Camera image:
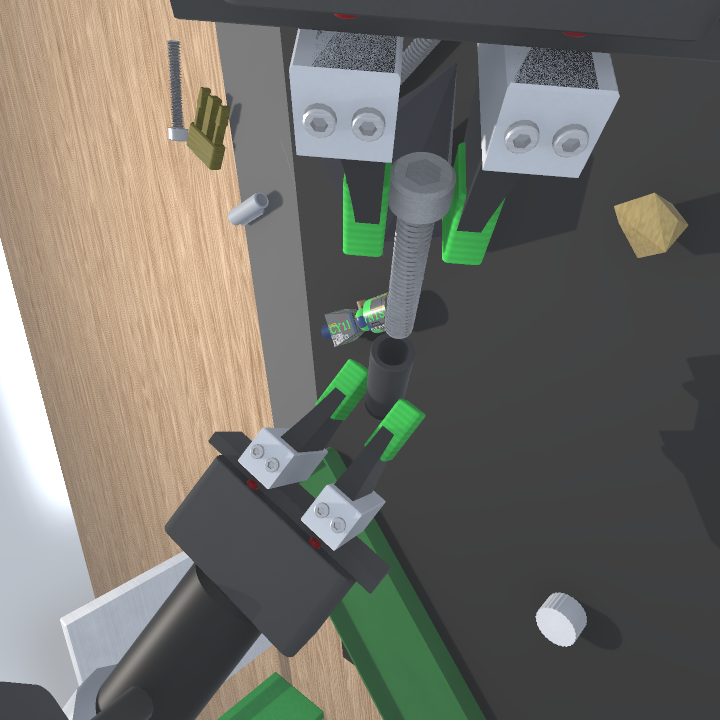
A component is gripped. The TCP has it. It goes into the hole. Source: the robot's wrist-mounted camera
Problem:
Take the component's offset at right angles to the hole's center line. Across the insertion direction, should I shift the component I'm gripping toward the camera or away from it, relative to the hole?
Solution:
I should shift it toward the camera.

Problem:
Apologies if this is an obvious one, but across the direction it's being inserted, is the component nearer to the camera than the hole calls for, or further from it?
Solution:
further
